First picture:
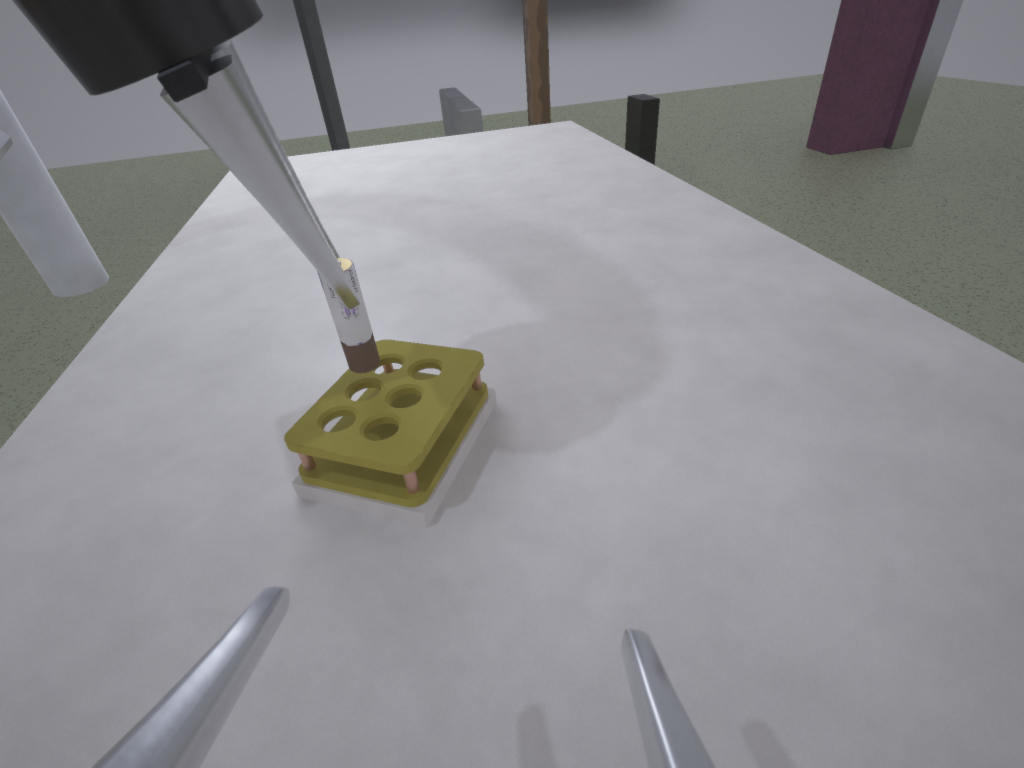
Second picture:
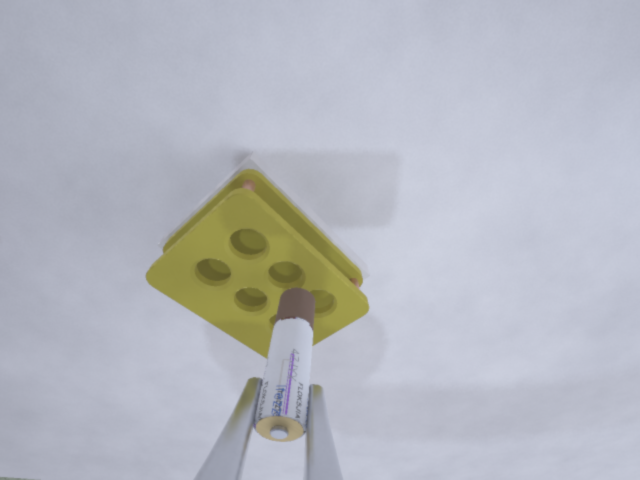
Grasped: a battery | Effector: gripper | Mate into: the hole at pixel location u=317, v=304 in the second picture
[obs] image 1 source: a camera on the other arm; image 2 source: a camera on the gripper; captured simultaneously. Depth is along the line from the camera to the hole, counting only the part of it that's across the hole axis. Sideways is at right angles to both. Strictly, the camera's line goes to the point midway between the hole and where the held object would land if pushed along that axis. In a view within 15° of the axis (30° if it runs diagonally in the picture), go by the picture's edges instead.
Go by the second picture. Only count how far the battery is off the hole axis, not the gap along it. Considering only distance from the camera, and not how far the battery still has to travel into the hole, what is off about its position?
It is too close to the camera
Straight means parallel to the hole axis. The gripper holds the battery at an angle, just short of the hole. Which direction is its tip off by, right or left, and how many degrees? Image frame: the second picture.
Right, 4 degrees
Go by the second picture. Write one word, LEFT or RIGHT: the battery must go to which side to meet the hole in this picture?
RIGHT
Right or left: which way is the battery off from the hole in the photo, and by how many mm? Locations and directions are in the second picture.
Left, 8.5 mm
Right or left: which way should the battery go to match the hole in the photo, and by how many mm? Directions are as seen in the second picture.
Right, 8.5 mm
